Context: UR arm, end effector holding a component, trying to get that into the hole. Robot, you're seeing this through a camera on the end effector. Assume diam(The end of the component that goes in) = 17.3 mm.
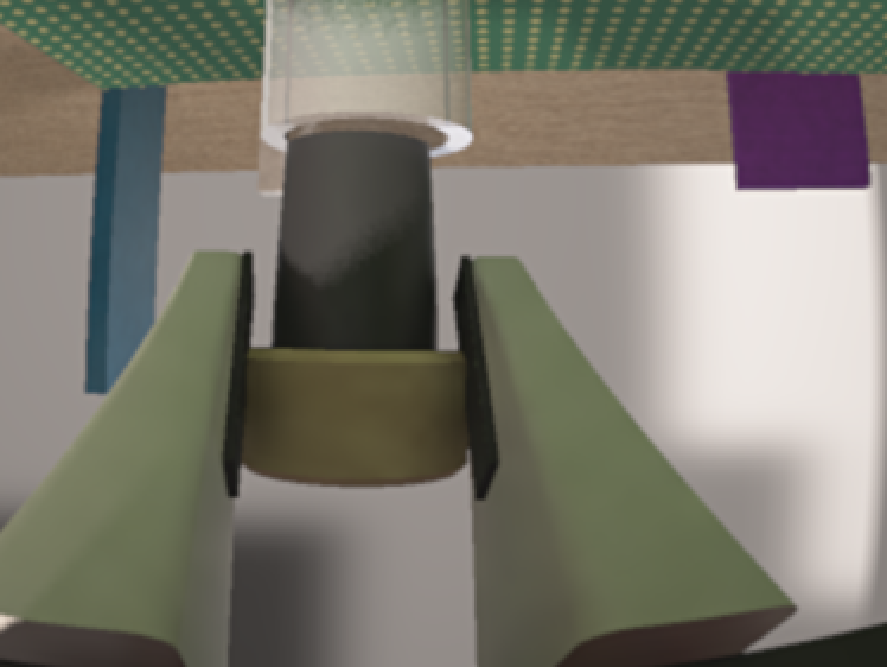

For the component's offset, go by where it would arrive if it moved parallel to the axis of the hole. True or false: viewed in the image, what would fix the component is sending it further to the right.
True

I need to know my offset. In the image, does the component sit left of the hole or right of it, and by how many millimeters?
Left of it, 0.9 mm
